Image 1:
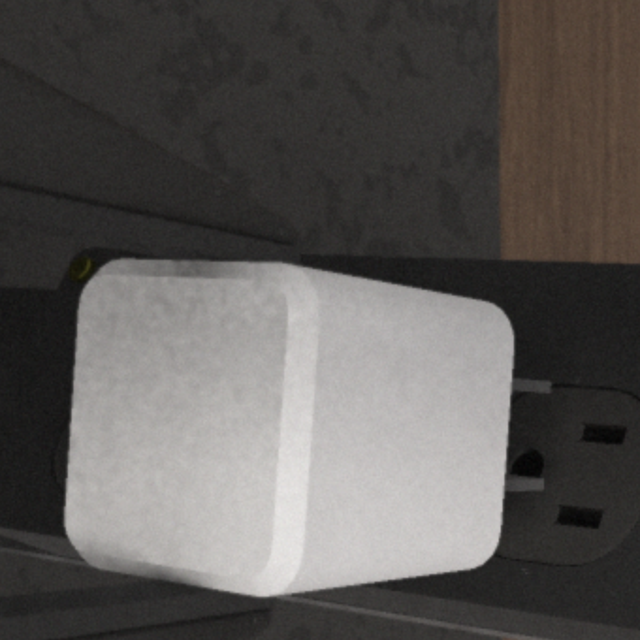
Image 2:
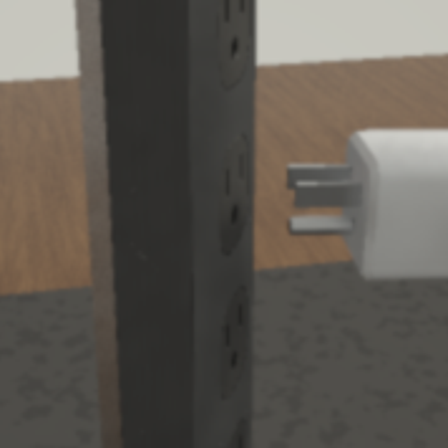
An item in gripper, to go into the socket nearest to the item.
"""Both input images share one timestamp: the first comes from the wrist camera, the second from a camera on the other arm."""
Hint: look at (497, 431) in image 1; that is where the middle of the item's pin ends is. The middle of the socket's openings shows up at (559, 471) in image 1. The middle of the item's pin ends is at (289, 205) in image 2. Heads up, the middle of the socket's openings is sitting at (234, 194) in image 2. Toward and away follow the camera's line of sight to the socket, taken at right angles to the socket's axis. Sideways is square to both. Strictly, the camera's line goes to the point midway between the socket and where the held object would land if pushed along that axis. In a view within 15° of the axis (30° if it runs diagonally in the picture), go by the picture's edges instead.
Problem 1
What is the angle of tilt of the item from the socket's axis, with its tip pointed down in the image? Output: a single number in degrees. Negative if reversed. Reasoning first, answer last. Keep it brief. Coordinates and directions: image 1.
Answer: Tip at (497, 431)
30 mm back along its center line: (326, 426)
If it were straight, that would be at (352, 327)
The difference has a component of 96.0 px down in the image
At about 9.18 px/mm, that's 96.0 / 9.18 = 10.5 mm
Its back end leans asin(10.5 / 30) = 20° that way, so its tip points up in the image
So: -20
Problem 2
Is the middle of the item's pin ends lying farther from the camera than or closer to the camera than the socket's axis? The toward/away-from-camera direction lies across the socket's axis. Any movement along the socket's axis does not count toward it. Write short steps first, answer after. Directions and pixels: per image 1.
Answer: Image 1: tip at (497, 431), socket at (559, 471)
Image 2: tip at (289, 205), socket at (234, 194)
Let g be the gap along the axis, d the offset away from image 1's camera, and s the offset downward in image 1
s ≈ 0.5 mm
In image 1 it looks 9.7 mm out along the axis: 0.6 g + 0.8 d = 9.7
In image 2 it looks 14.2 mm out along the axis: 0.97 g - 0.01 d + 0.26 s = 14.2
Solving: g = 14.5 mm, d = 1.2 mm
So: farther
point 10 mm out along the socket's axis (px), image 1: (523, 445)
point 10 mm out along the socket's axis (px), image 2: (272, 198)
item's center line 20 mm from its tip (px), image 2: (366, 203)
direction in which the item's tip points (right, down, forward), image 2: [-1.00, 0.02, -0.07]
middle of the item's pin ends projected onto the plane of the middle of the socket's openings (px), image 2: (234, 199)
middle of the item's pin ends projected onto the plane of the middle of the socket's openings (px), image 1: (552, 470)
